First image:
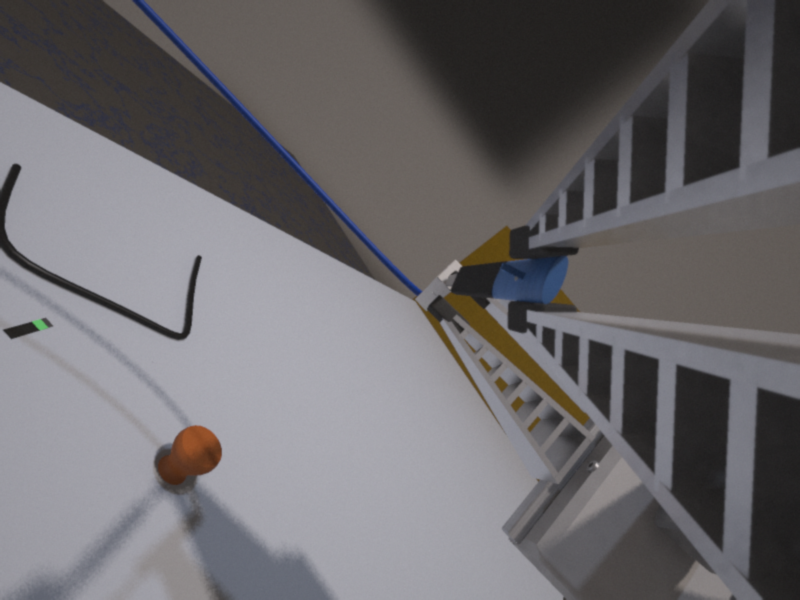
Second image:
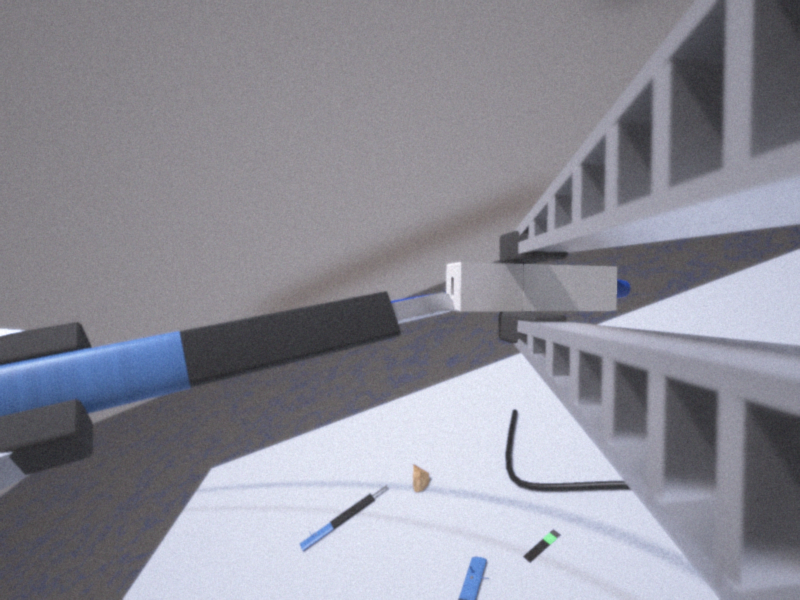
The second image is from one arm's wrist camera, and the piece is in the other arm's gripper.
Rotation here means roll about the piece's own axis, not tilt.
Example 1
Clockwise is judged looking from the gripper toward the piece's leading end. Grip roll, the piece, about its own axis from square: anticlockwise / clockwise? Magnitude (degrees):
Clockwise, 23°
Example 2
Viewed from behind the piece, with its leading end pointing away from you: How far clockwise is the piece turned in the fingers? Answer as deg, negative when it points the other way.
23
